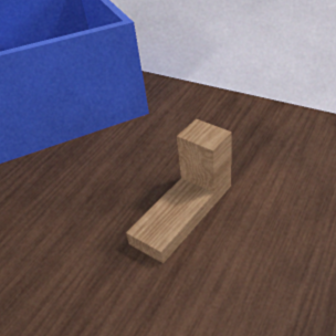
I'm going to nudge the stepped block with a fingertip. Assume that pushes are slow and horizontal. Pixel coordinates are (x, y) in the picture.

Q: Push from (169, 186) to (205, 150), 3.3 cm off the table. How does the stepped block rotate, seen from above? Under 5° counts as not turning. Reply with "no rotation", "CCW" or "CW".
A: no rotation
